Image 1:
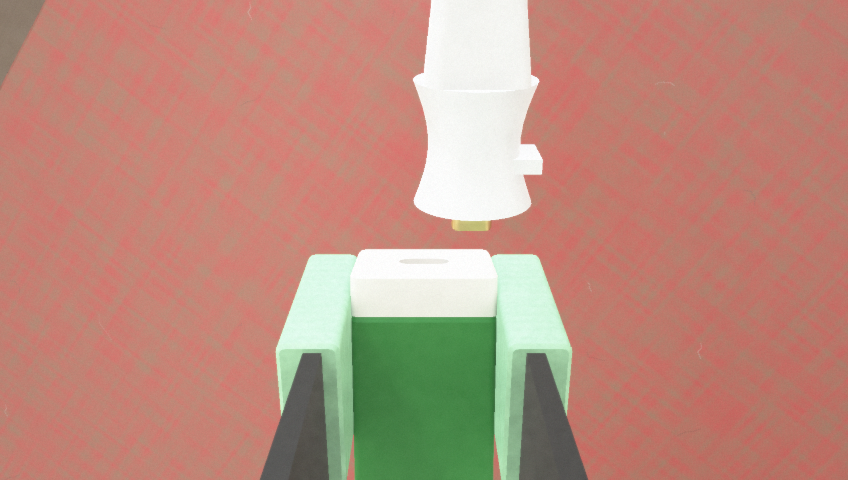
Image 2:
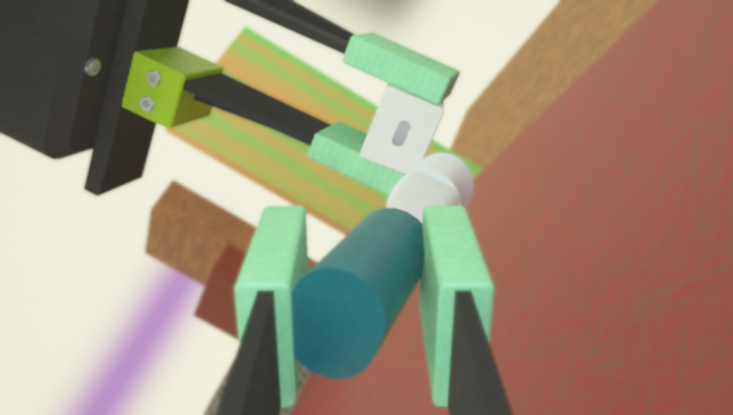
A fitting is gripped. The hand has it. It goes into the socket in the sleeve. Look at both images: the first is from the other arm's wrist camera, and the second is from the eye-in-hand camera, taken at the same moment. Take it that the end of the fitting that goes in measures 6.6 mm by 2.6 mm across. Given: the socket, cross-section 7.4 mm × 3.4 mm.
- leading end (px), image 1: (471, 228)
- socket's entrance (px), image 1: (424, 261)
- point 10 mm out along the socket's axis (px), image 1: (424, 193)
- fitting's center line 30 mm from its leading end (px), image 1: (476, 44)
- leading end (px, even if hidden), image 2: (443, 184)
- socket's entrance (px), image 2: (401, 133)
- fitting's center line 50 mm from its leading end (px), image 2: (394, 245)
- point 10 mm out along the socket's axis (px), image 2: (399, 143)
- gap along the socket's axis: 2.0 mm
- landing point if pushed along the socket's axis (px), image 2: (443, 181)
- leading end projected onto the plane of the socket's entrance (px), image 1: (471, 239)
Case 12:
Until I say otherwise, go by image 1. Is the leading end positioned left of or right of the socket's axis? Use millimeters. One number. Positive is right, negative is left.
7.4
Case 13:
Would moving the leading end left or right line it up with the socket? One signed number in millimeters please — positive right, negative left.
-7.4
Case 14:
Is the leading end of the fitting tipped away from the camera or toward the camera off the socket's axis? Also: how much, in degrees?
away, 12 degrees
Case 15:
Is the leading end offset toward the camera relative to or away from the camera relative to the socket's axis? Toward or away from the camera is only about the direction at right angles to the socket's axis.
away
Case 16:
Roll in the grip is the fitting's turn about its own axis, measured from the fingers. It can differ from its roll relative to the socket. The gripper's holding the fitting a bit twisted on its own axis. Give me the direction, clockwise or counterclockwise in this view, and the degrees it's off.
Clockwise, 21°
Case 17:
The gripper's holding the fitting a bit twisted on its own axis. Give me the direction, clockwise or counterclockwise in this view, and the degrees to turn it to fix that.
Counterclockwise, 21°
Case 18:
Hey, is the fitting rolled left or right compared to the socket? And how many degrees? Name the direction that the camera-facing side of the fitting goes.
right, 1 degree
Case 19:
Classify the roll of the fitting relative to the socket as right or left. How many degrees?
right, 1 degree
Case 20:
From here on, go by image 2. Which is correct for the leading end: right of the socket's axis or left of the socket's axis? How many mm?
right, 11.9 mm
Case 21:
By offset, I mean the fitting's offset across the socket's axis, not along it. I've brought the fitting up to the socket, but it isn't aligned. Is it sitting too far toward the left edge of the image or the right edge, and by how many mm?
The right edge, 11.9 mm
